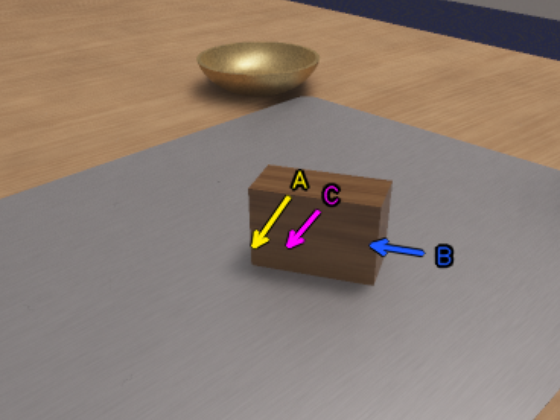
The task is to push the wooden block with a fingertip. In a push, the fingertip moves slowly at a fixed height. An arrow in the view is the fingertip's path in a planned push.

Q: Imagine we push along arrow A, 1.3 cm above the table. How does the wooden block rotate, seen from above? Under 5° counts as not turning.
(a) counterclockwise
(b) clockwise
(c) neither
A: a
